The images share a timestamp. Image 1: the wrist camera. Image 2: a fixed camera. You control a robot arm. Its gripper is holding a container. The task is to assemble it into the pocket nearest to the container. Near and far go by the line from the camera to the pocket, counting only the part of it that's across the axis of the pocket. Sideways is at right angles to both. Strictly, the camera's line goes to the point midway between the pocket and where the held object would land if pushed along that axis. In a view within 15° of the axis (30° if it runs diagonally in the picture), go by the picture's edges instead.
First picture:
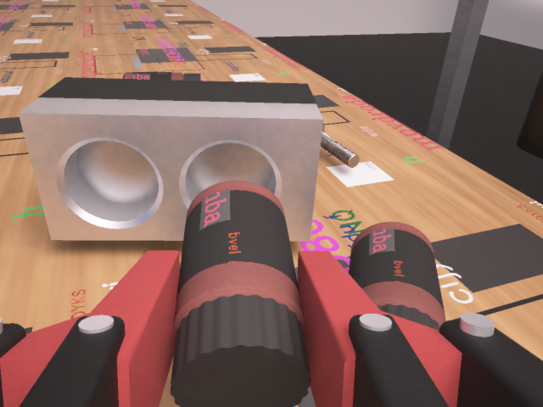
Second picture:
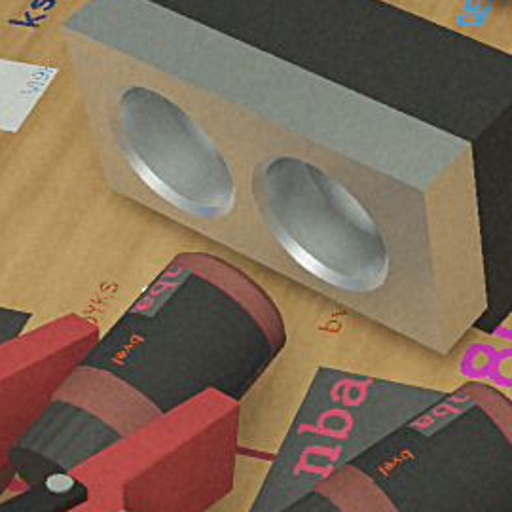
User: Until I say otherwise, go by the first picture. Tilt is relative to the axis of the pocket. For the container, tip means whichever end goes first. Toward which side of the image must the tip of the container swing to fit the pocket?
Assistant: Right
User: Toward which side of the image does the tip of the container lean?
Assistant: Left
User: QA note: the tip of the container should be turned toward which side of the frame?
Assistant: Right
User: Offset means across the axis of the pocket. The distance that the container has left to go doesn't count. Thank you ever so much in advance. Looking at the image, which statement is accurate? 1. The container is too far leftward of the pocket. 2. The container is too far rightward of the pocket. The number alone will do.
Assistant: 2
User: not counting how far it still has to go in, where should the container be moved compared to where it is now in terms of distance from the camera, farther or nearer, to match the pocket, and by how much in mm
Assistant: farther, 6.3 mm
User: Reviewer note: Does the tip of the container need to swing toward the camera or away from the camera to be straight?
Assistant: The tip needs to swing 5° away from the camera.
